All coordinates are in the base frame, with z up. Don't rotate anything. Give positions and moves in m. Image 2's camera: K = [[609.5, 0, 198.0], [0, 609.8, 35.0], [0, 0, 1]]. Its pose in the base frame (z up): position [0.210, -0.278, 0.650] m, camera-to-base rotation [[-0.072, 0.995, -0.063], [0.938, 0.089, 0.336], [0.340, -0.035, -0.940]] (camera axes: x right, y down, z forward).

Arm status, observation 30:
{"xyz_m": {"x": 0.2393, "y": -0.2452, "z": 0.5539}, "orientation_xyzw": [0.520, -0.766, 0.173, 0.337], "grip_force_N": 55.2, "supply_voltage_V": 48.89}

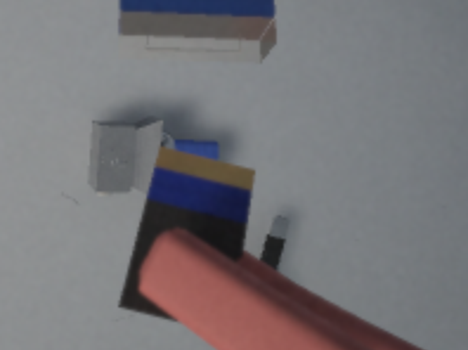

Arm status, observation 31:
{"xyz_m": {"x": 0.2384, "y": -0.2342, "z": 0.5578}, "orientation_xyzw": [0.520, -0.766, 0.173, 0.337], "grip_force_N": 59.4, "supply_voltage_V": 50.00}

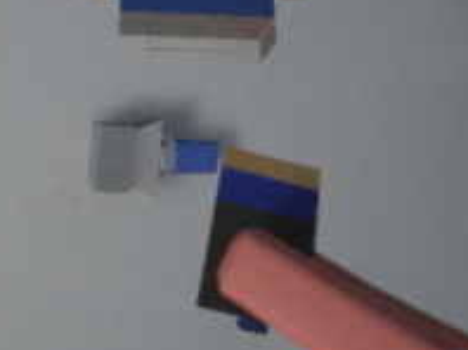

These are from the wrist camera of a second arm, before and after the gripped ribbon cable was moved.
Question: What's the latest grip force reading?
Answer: 59.4 N

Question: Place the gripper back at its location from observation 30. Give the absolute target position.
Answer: {"x": 0.2393, "y": -0.2452, "z": 0.5539}
